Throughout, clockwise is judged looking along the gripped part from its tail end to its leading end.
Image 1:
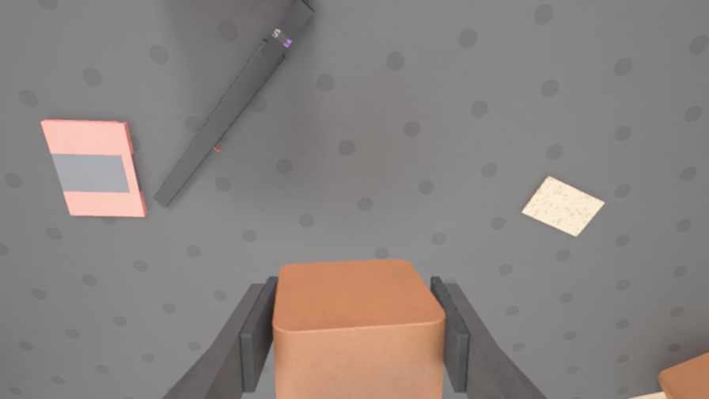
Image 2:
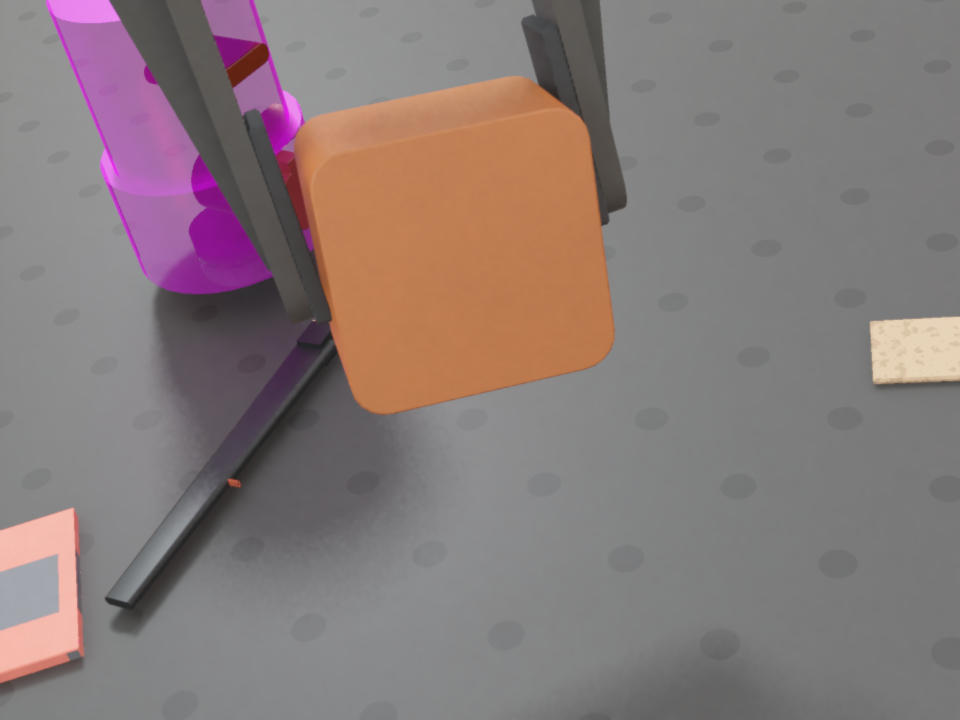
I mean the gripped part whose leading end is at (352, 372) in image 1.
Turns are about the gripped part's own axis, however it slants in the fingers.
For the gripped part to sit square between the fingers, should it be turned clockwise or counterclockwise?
clockwise

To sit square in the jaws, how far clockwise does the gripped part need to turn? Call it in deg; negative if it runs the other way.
7
